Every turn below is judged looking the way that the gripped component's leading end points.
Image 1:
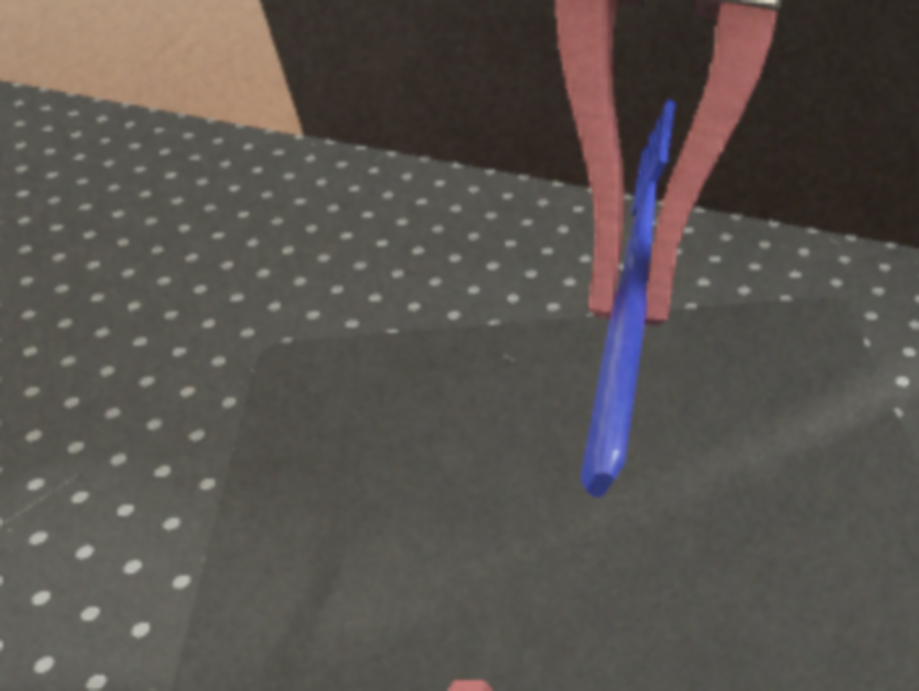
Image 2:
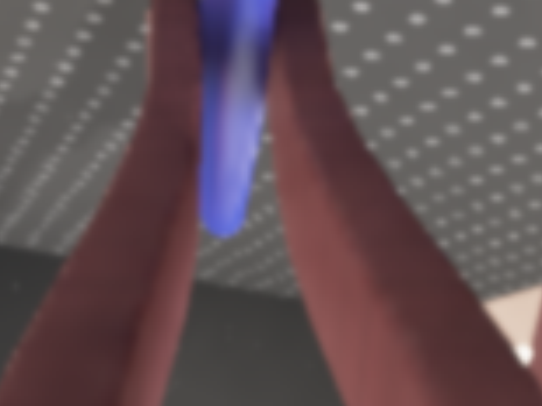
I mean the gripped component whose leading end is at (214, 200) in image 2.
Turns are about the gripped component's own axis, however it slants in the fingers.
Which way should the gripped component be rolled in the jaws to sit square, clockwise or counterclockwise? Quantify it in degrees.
Clockwise, 18 degrees
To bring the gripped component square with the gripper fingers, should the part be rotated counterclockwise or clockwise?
Clockwise
